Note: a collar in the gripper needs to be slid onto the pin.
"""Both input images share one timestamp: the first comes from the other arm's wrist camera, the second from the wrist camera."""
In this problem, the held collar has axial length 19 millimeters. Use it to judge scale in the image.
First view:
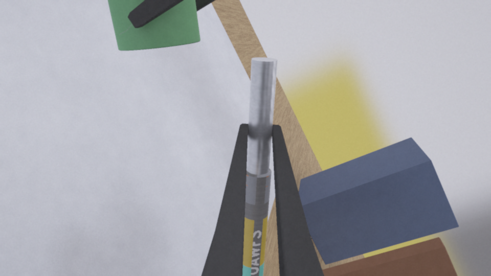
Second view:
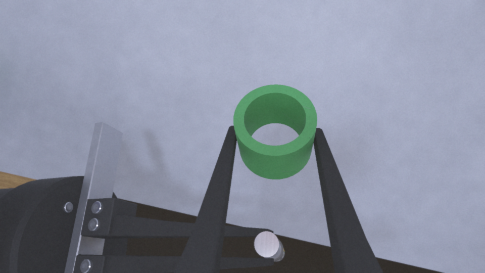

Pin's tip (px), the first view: [264, 59]
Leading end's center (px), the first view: [160, 45]
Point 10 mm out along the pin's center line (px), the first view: [266, 26]
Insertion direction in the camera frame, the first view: [-0.04, 0.93, 0.37]
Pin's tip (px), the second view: [266, 244]
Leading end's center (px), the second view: [275, 146]
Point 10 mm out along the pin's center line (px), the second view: [264, 242]
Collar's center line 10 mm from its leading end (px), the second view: [274, 132]
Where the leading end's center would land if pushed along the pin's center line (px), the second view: [275, 148]
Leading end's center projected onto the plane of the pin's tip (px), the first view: [160, 53]
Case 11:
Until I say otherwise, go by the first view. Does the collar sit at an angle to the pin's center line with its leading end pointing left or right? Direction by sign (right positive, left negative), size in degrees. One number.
8
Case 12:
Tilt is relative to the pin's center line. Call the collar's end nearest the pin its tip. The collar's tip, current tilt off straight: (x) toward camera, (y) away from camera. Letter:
x
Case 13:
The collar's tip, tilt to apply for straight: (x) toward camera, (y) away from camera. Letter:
y
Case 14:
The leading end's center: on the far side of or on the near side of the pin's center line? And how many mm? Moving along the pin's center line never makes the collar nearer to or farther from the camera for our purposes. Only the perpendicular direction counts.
7.1 mm to the far side
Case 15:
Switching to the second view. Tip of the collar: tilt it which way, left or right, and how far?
2° to the right
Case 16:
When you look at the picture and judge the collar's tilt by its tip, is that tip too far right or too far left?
The tip is too far left.
